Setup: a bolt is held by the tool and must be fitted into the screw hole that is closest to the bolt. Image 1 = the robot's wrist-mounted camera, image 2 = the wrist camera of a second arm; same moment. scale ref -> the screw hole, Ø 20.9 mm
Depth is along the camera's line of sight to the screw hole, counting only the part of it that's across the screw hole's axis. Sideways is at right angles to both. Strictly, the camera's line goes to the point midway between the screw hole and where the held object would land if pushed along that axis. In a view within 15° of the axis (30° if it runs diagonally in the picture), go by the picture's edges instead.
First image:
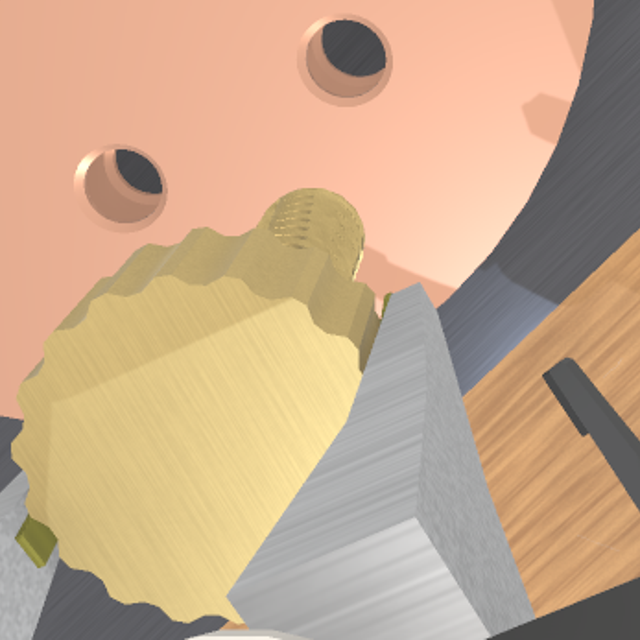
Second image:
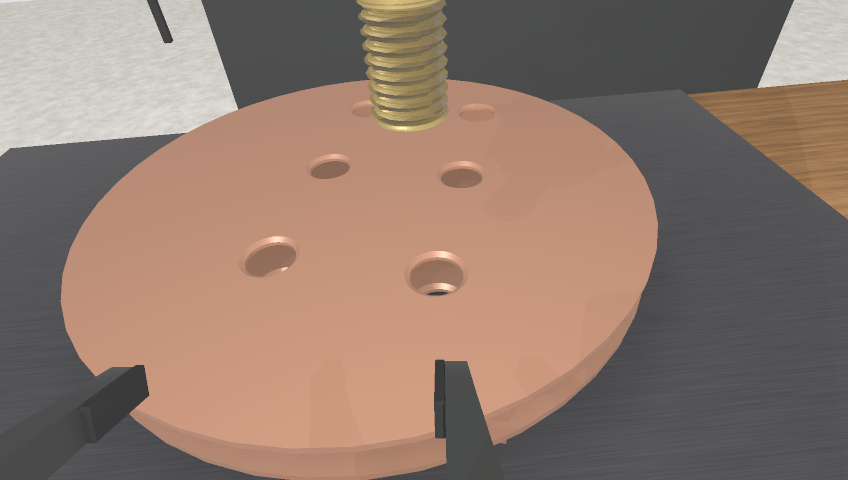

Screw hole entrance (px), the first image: (344, 60)
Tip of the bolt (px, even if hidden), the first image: (314, 235)
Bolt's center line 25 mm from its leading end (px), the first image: (280, 303)
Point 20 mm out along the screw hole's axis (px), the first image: (329, 82)
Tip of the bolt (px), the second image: (410, 116)
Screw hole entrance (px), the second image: (436, 272)
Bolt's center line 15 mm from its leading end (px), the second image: (405, 57)
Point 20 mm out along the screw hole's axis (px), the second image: (434, 232)
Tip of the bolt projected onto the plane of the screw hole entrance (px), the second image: (426, 303)
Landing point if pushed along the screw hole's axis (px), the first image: (374, 113)
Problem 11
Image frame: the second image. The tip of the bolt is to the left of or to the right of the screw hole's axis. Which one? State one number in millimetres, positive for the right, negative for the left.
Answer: -4.5
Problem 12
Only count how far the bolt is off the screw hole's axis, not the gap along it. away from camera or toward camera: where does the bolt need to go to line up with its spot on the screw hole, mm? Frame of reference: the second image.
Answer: away from camera, 15.2 mm
